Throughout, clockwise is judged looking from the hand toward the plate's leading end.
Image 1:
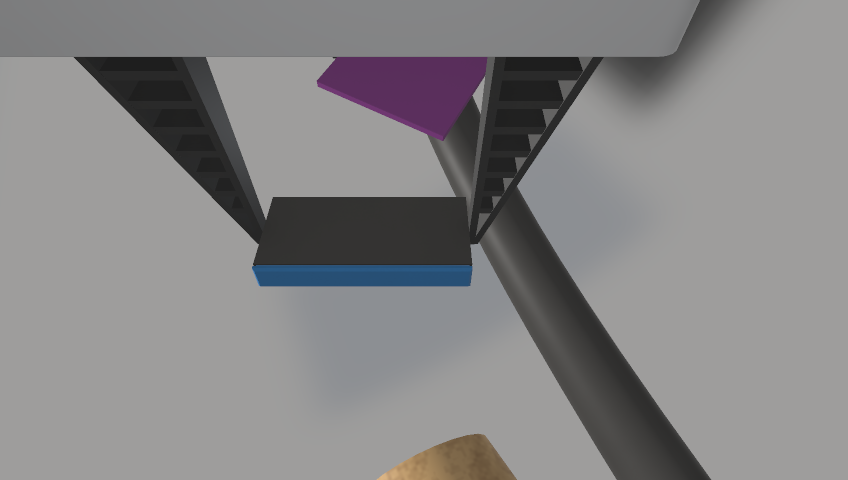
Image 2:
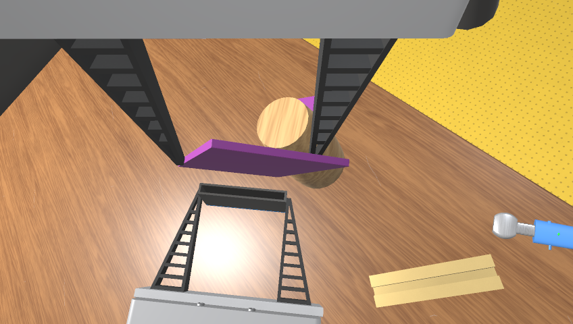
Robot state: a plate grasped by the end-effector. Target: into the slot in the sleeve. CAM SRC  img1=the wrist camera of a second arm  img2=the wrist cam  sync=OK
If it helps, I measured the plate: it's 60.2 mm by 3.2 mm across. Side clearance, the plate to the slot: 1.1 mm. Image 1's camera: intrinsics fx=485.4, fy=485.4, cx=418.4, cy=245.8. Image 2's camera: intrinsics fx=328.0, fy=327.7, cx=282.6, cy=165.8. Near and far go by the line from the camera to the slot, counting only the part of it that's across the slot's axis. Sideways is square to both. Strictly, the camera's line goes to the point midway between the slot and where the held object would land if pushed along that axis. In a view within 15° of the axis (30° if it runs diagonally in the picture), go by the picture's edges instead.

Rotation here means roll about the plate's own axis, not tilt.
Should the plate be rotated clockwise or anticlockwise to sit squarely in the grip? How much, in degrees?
Anticlockwise, 3.9°
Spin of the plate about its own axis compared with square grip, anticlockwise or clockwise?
Clockwise
